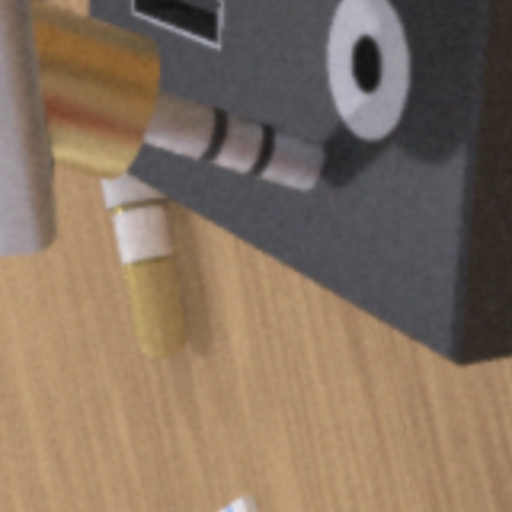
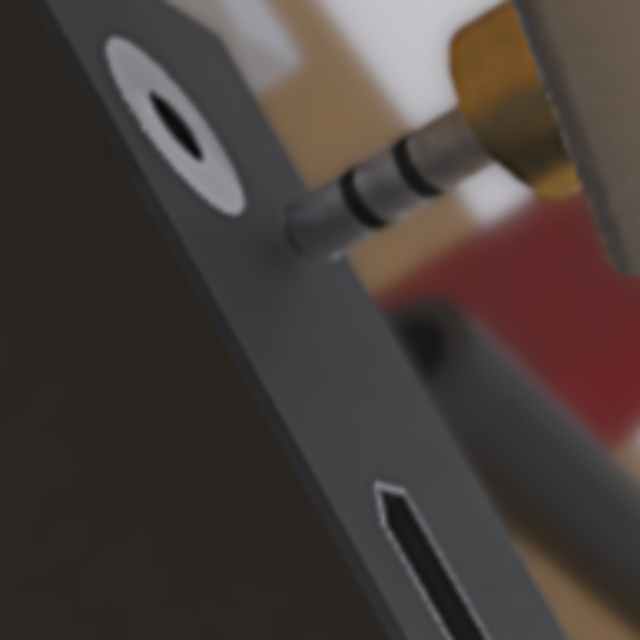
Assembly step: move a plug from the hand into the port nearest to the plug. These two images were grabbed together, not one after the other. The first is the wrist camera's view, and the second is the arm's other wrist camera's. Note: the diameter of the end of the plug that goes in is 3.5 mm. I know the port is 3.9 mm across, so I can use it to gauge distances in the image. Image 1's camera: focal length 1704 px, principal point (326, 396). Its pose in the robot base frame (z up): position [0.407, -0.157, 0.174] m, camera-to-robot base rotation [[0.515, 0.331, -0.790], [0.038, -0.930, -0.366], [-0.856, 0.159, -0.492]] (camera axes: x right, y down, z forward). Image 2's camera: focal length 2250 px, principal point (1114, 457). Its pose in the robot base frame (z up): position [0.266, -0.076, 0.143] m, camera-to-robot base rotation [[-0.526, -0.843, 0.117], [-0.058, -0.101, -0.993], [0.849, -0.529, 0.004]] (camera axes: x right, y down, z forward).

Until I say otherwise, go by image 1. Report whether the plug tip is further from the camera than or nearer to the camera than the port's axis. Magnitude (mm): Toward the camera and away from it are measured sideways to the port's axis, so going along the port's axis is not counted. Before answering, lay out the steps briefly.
Image 1: tip at (317, 167), port at (367, 64)
Image 2: tip at (303, 236), port at (176, 127)
Let g be the gap along the axis, d the offset away from image 1's camera, and s the offset downward in image 1
s ≈ 6.4 mm
In image 1 it looks 3.8 mm out along the axis: 0.85 g + 0.53 d - 0.02 s = 3.8
In image 2 it looks 7.6 mm across the axis (down is positive): 0.98 d + 0.2 s = 7.6
Solving: g = 0.6 mm, d = 6.4 mm
=> 6.4 mm further
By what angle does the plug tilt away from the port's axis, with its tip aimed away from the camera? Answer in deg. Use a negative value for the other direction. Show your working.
If it were straight, the plug would be seen about 60° from end-on
It's seen about 65° from end-on
Its rear end leans 65 - 60 = 5° further from the camera, so its tip points nearer to the camera
=> -5
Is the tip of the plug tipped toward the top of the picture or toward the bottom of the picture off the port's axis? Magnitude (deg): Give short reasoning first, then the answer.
Tip at (317, 167)
10 mm back along its center line: (184, 126)
If it were straight, that would be at (185, 182)
The difference has a component of 55.3 px toward the top of the picture
At about 15.56 px/mm, that's 55.3 / 15.56 = 3.6 mm
Its rear end leans asin(3.6 / 10) = 21° that way, so its tip points toward the bottom of the picture
=> 21° down
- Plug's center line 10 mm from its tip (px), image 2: (454, 147)
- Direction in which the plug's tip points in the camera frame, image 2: [-0.85, 0.40, 0.34]
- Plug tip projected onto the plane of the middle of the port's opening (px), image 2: (293, 242)
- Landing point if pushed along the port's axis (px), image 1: (325, 167)
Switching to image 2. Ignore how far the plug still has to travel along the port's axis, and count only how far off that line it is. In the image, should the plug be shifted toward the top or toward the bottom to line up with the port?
Toward the top
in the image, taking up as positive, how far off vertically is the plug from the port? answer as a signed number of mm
-7.4 mm
